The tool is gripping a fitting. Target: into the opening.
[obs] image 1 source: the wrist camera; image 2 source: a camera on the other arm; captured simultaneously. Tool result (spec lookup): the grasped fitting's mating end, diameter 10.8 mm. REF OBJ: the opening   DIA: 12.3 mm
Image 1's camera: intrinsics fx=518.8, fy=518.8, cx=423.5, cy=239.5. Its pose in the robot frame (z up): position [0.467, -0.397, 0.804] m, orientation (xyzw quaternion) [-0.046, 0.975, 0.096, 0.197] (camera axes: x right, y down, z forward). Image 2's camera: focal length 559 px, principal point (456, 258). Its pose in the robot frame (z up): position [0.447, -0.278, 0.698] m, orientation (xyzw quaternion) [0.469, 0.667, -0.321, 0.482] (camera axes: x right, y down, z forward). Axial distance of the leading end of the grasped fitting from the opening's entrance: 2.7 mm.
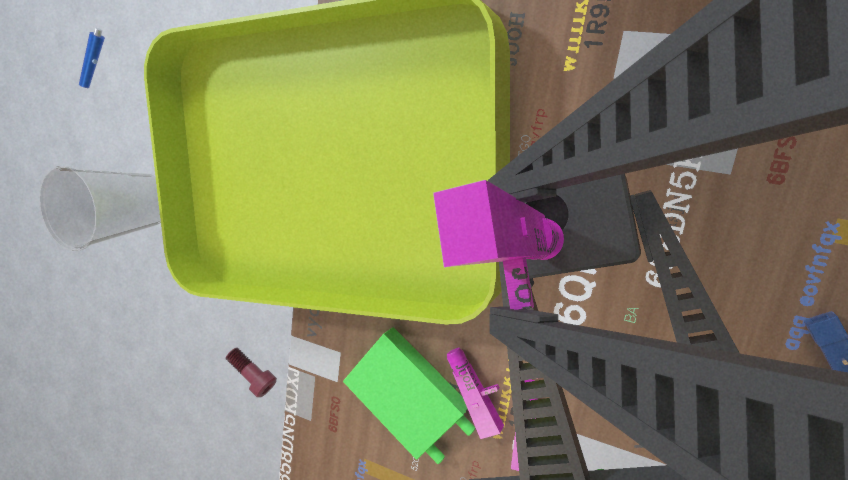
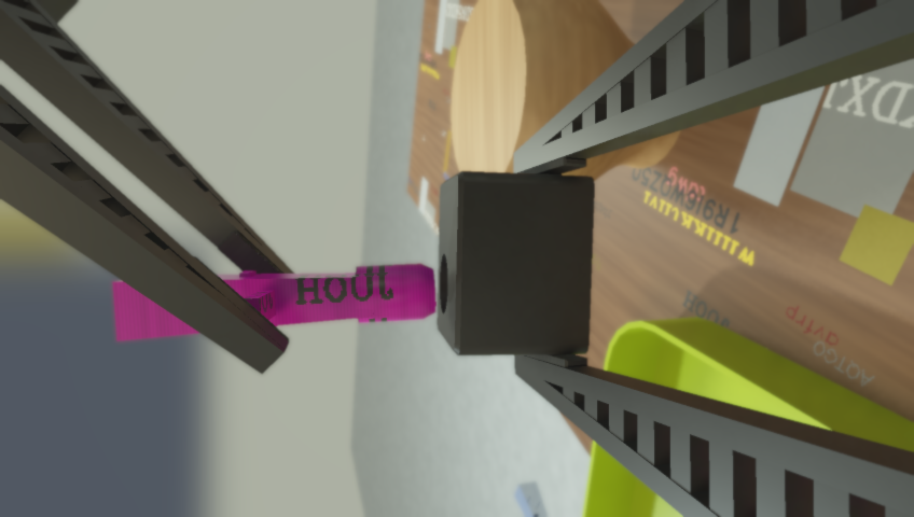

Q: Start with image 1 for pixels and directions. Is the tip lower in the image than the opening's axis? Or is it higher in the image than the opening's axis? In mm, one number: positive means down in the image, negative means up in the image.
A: 7

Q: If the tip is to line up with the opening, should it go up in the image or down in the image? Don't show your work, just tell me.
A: up

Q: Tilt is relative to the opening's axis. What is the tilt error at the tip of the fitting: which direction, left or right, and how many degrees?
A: Right, 4°

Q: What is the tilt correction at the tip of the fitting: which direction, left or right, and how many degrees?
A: Left, 4°

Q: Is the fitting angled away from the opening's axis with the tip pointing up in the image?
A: no

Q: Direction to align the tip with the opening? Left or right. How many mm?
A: left, 1 mm

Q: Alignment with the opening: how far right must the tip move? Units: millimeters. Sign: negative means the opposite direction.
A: -1
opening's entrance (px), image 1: (545, 214)
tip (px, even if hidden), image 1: (545, 239)
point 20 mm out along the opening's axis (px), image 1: (529, 210)
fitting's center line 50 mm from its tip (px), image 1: (473, 226)
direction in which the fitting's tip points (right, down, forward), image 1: [0.46, 0.05, 0.88]
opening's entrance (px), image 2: (443, 283)
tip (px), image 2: (434, 290)
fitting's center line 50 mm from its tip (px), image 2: (157, 304)
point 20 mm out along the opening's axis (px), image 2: (342, 282)
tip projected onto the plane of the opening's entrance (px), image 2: (448, 290)
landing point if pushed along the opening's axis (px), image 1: (547, 239)
